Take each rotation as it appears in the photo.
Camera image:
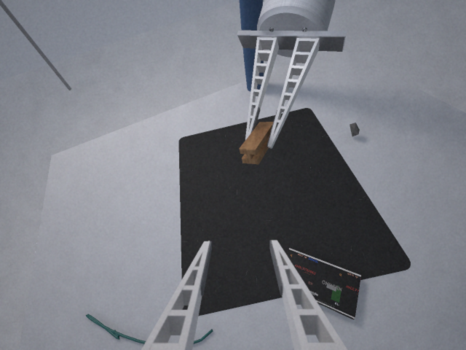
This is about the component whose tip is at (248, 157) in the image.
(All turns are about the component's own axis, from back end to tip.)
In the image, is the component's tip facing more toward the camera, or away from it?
toward
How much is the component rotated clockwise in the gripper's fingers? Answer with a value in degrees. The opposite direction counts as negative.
-11
